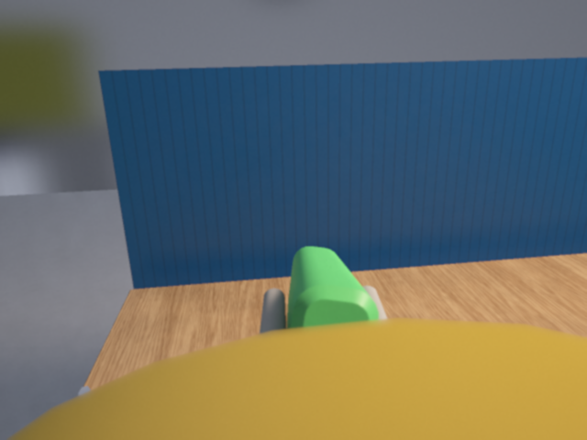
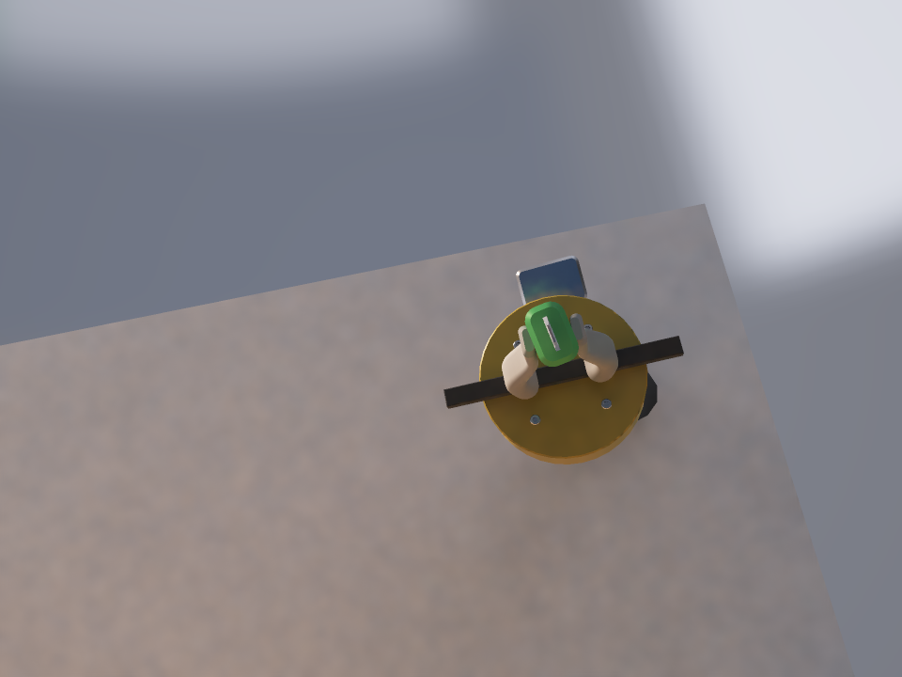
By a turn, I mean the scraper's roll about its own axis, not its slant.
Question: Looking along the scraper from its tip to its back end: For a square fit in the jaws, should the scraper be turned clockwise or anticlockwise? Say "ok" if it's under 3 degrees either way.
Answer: Clockwise
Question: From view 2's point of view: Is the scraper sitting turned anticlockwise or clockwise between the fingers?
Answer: Anticlockwise
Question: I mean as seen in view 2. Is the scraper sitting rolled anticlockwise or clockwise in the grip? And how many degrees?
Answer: 9 degrees anticlockwise
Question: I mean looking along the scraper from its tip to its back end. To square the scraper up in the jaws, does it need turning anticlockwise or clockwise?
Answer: Clockwise
